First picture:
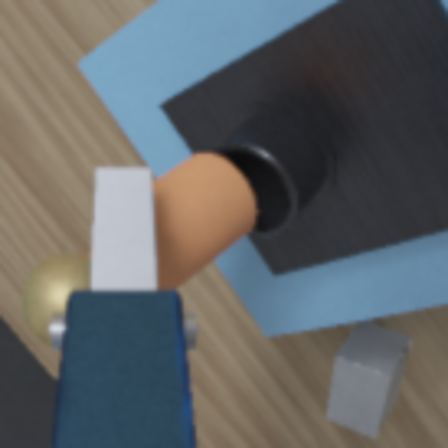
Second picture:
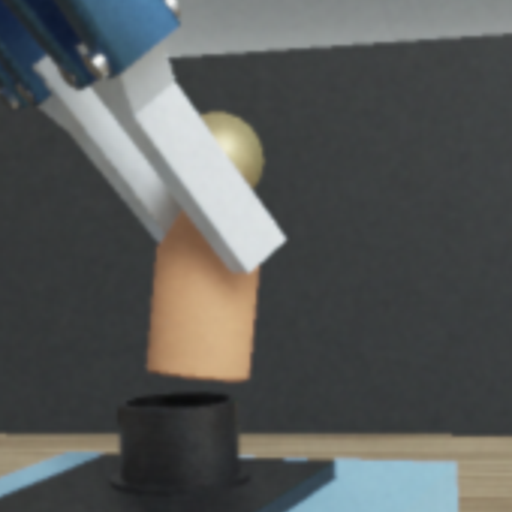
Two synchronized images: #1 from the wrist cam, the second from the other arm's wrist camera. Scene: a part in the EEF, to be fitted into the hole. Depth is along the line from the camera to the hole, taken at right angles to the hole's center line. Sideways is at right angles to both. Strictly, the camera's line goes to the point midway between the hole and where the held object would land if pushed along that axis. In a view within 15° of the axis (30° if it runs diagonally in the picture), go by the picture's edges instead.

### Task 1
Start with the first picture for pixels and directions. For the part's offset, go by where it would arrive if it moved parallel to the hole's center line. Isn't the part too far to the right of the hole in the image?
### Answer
No
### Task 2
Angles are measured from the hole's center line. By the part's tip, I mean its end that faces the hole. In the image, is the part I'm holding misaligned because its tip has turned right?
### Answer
Yes
